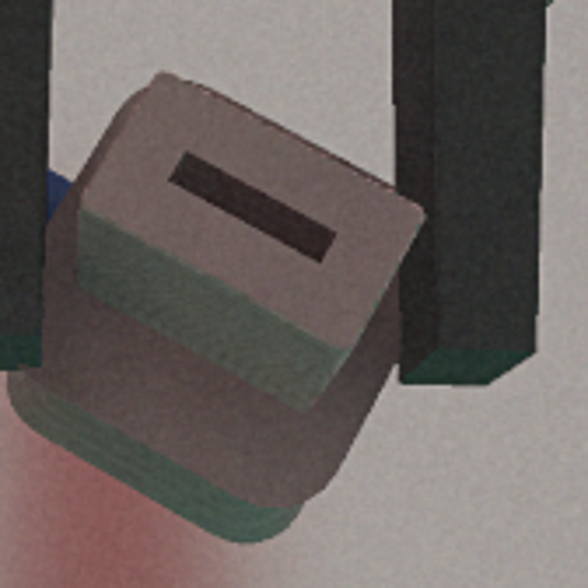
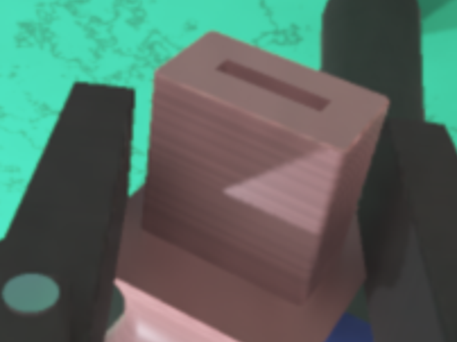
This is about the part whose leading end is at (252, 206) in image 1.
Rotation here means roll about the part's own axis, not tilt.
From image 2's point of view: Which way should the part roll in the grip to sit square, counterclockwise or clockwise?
counterclockwise
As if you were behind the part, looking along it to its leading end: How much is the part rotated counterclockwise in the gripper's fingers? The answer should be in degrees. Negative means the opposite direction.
28
